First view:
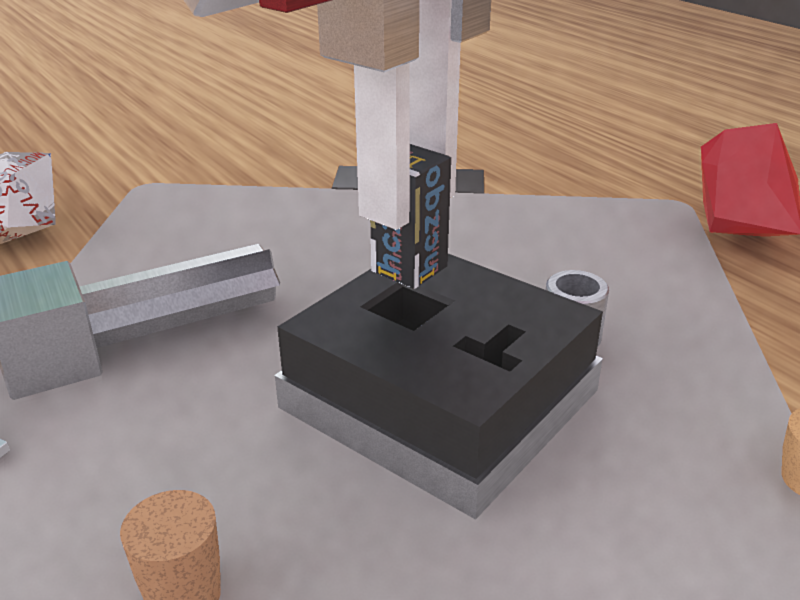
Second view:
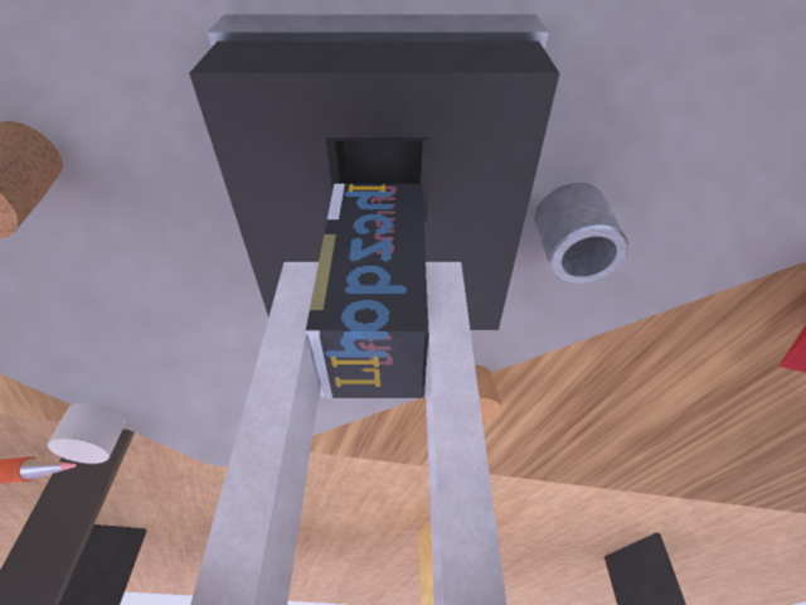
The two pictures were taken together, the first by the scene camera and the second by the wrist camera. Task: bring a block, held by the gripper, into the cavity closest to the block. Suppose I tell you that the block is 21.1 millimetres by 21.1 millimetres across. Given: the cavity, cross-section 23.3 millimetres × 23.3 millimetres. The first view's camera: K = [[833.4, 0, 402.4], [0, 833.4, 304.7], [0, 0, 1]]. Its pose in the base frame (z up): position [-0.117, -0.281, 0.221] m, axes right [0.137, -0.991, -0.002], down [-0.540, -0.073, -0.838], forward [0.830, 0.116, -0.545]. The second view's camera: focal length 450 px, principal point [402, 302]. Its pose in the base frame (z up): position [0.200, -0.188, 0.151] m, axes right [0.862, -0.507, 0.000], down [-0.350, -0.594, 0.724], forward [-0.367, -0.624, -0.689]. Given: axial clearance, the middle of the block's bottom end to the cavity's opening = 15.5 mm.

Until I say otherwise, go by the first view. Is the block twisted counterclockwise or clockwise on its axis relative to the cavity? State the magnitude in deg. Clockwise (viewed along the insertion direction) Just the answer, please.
0°

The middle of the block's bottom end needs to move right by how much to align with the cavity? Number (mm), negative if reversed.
-0.7

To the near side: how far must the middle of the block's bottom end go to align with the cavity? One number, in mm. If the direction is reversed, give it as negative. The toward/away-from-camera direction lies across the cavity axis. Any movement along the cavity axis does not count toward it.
0.2
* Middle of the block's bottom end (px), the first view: [409, 270]
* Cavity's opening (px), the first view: [407, 303]
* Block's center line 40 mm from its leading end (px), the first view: [410, 175]
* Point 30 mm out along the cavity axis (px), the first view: [407, 237]
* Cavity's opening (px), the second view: [380, 184]
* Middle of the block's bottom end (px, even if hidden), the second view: [380, 218]
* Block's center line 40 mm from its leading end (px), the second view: [372, 340]
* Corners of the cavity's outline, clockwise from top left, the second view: [334, 144], [422, 144], [420, 218], [342, 218]
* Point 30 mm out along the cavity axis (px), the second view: [375, 253]
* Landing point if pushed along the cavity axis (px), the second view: [382, 185]
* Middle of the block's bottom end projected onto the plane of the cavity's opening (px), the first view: [409, 303]
